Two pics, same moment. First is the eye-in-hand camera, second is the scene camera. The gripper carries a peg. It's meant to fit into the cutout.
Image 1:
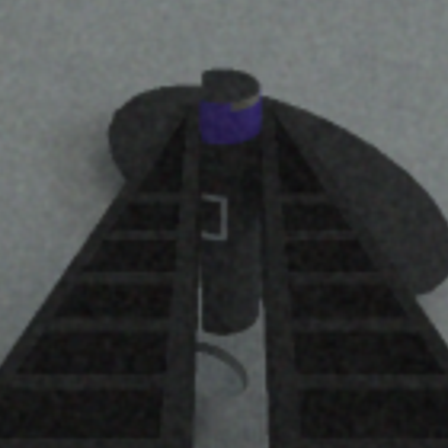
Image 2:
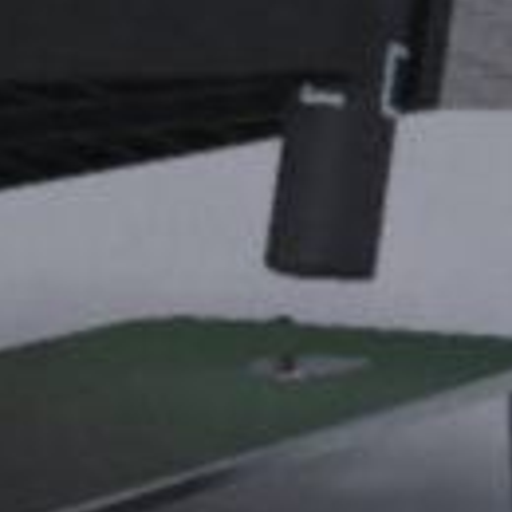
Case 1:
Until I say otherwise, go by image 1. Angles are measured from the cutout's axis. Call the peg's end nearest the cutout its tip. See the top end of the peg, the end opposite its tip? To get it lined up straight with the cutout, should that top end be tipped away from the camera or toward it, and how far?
Away from the camera, 6 degrees.

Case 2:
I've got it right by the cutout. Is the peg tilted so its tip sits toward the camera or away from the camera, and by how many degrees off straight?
Tip away from the camera, 6°

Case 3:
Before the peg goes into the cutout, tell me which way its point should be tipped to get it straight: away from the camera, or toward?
Toward

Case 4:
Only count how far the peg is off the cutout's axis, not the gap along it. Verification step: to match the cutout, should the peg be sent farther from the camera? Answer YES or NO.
NO

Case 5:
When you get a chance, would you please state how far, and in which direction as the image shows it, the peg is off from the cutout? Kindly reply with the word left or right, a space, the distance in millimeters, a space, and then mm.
left 1.2 mm

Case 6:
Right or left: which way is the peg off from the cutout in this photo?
It's off to the left.

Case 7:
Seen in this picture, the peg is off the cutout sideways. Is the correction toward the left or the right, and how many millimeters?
Toward the right, 1.2 mm

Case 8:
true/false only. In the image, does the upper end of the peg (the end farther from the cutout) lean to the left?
true
